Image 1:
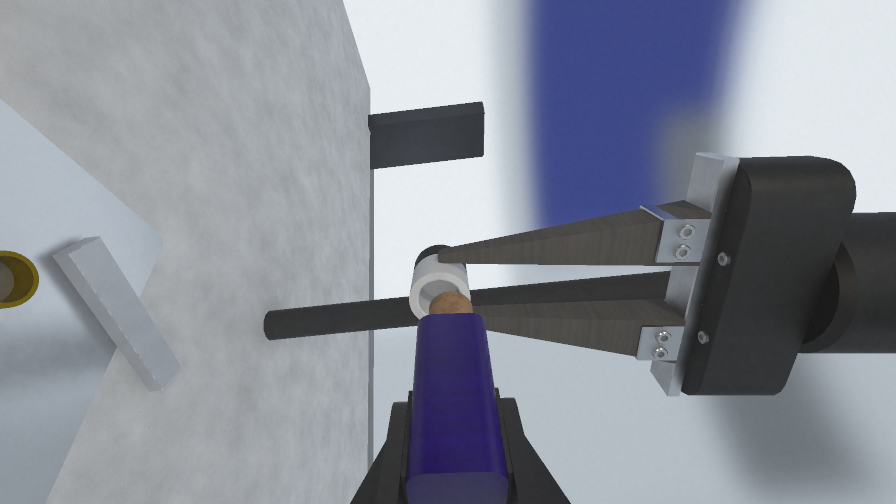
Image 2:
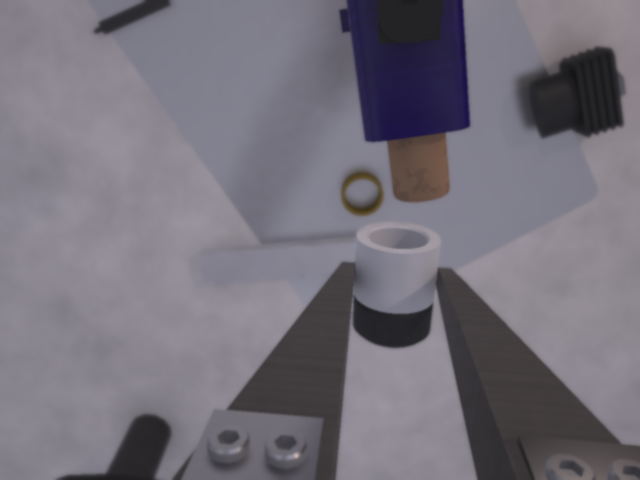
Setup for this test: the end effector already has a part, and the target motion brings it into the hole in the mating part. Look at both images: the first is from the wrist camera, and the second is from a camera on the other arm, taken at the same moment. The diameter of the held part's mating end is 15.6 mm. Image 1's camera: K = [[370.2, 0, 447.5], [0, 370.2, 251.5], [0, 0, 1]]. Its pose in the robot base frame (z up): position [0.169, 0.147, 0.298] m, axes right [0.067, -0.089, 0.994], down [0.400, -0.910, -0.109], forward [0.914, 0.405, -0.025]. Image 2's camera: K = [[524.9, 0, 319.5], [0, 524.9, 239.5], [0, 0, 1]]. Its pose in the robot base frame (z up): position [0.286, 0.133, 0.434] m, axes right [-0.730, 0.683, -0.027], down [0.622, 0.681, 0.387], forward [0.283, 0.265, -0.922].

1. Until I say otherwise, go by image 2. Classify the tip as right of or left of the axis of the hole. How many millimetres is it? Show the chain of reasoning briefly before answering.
Tip at [421, 193], hole at [398, 236]
Gap along the axis ≈ 14.9 mm
Pushed straight in, it lands at [416, 242]
Its miss has a component of 19.0 px right
Scale that way ≈ 3.46 px/mm
Offset = 19.0 / 3.46 = 5.5 mm
Final answer: 5.5 mm right
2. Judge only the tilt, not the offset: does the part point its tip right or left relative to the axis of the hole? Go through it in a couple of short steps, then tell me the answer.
Tip at [421, 193]
30 mm back along its center line: [410, 82]
If it were straight, that would be at [432, 81]
The difference has a component of 21.4 px left
At about 3.95 px/mm, that's 21.4 / 3.95 = 5.4 mm
Its back end leans asin(5.4 / 30) = 10° that way, so its tip points right
Final answer: right
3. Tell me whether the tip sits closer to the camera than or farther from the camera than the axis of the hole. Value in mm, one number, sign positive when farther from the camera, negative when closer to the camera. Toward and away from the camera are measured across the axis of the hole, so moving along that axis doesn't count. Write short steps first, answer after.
Image 2: tip at [421, 193], hole at [398, 236]
Image 1: tip at [450, 307], hole at [439, 300]
Let g be the gap along the axis, d the offset away from image 2's camera, and s the offset to the right in image 2
s ≈ 5.5 mm
In image 2 it looks 12.4 mm out along the axis: 0.93 g + 0.37 d - 0.01 s = 12.4
In image 1 it looks 3.9 mm across the axis (right is positive): -1.0 d + 0.03 s = 3.9
Solving: g = 14.9 mm, d = -3.7 mm
Final answer: -3.7
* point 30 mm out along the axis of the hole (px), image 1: [439, 345]
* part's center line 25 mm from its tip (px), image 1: [452, 362]
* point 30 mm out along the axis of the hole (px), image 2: [406, 135]
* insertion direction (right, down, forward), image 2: [-0.02, 0.92, 0.38]
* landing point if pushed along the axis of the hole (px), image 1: [449, 288]
